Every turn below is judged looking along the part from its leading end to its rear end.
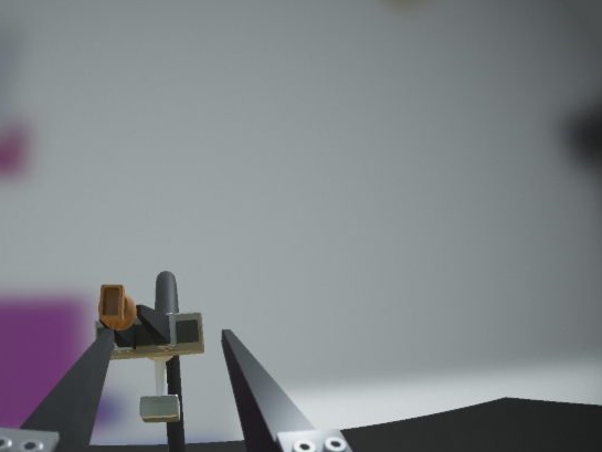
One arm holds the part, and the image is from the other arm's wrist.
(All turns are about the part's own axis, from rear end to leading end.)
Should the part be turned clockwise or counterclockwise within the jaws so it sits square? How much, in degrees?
Counterclockwise, 5°
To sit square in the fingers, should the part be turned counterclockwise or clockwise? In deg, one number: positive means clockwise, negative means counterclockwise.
-5
